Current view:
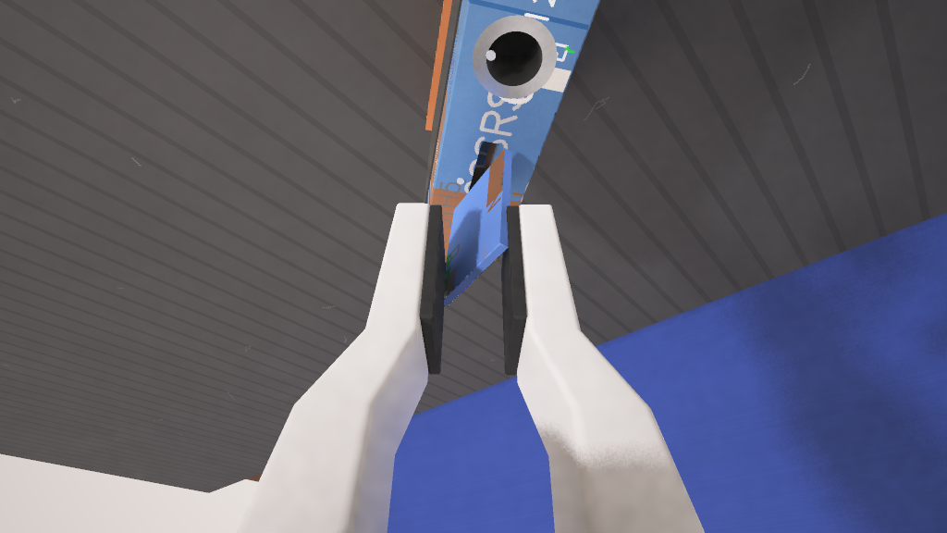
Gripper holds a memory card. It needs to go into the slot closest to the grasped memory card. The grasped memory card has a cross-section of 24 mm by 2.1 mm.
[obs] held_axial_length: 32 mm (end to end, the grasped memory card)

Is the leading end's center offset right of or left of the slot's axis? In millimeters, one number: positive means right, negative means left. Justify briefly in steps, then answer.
Leading end at (481, 182), slot at (479, 183)
Gap along the axis ≈ 3.0 mm
Pushed straight in, it lands at (481, 174)
Its miss has a component of 2.0 px right
Scale that way ≈ 3.8 px/mm
Offset = 2.0 / 3.8 = 0.5 mm
Final answer: 0.5

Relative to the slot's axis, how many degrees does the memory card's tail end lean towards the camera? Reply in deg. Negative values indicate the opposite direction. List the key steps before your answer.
If it were straight, the memory card would be seen about 40° from end-on
It's seen about 38° from end-on
Its tail end leans 40 - 38 = 2° closer to the camera, so its leading end points farther from the camera
Final answer: 2

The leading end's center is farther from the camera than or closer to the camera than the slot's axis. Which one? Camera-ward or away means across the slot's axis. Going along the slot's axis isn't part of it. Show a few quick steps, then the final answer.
Leading end at (481, 182), slot at (479, 183)
Gap along the axis ≈ 3.0 mm
Pushed straight in, it lands at (481, 174)
Its miss has a component of 8.7 px closer to the camera
Scale that way ≈ 2.98 px/mm
Offset = 8.7 / 2.98 = 2.9 mm
Final answer: Closer

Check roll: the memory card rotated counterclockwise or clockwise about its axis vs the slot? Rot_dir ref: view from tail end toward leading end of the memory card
Clockwise

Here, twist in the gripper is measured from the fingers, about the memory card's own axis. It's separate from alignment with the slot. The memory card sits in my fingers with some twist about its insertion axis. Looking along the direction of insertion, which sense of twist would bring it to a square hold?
Counterclockwise

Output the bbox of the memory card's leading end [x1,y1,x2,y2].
[454, 147, 512, 212]

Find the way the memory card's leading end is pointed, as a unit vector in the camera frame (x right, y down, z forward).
[0.08, -0.75, 0.66]

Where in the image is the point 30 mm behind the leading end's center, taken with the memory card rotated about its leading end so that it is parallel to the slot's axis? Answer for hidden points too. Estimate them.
(482, 274)
